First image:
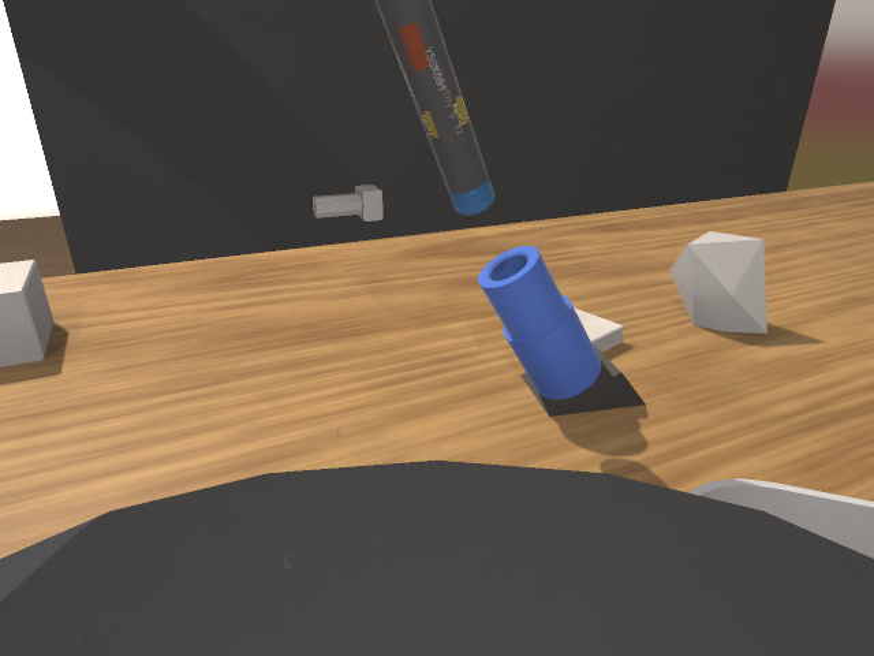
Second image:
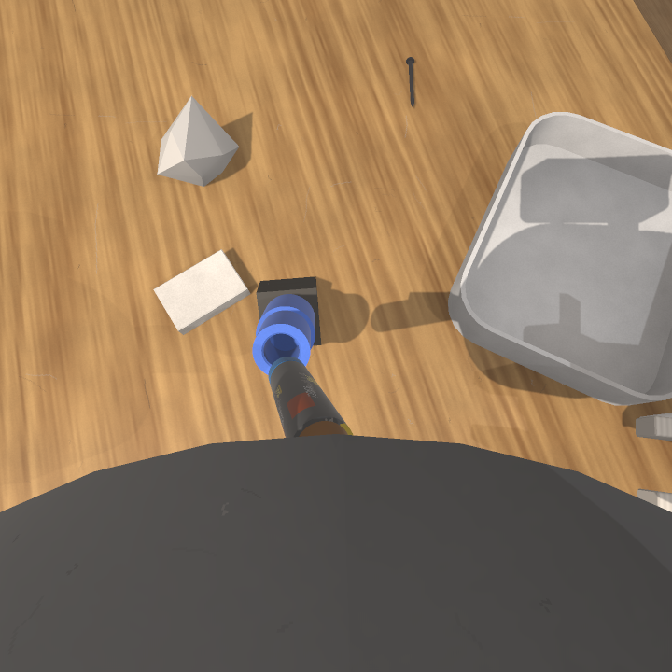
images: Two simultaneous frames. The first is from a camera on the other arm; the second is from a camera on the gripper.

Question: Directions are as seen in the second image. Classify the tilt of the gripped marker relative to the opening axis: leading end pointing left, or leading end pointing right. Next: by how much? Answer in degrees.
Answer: Left, 8.2 degrees
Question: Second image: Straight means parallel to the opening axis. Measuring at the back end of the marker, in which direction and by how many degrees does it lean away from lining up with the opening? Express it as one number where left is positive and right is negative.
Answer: -8.2°
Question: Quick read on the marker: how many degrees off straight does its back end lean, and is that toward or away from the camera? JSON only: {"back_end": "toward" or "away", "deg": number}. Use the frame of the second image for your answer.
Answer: {"back_end": "toward", "deg": 9.9}
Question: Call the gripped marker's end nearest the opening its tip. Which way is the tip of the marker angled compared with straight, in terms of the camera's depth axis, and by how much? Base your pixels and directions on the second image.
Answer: Away from the camera, 9.9°
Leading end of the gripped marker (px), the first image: (475,204)
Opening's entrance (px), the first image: (507,266)
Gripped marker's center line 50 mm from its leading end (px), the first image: (425,64)
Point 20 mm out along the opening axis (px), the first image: (484,223)
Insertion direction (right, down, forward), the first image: [0.49, 0.73, 0.47]
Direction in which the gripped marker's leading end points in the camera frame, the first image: [0.34, 0.70, 0.62]
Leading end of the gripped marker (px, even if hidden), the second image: (287,374)
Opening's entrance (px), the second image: (281,351)
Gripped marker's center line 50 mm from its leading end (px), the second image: (308,417)
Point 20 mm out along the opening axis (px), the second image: (277,367)
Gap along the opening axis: 29.6 mm
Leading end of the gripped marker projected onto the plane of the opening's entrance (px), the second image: (291,350)
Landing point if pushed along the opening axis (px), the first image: (512,270)
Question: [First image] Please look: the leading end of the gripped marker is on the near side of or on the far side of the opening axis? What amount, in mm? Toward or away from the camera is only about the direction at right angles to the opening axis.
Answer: Near side, 4.6 mm
